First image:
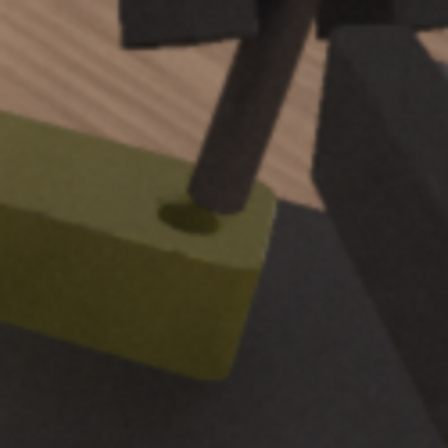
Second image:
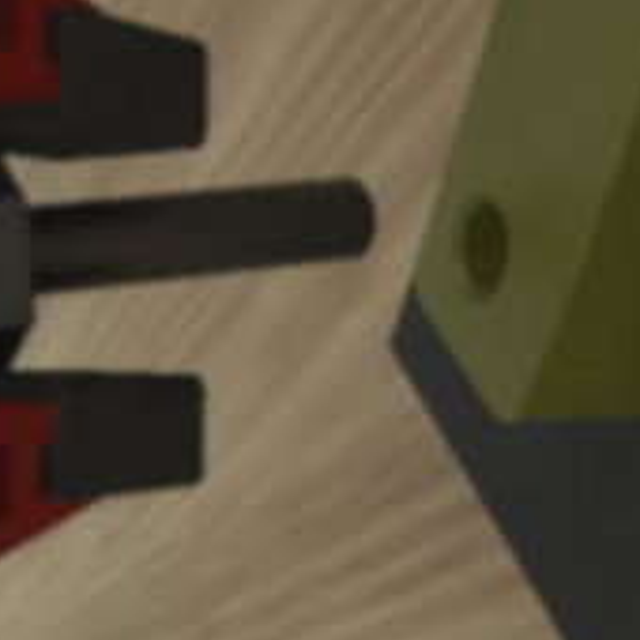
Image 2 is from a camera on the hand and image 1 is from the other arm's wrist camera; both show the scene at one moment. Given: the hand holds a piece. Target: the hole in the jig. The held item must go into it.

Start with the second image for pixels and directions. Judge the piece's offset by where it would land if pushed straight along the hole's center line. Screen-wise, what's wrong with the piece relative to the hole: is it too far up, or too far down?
It's too far up on the screen.

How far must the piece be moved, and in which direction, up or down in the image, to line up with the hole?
2.7 mm down

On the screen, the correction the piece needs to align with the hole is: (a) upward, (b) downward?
(b) downward

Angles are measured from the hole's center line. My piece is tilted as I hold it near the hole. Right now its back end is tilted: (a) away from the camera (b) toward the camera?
b

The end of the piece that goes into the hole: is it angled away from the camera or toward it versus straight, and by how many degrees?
Away from the camera, 5°

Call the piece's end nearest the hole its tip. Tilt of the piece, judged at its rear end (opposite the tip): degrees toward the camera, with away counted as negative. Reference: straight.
5°

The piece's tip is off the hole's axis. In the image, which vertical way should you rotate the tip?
Down

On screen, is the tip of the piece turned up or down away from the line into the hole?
up

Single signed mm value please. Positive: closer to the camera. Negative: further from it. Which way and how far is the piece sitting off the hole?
-10.1
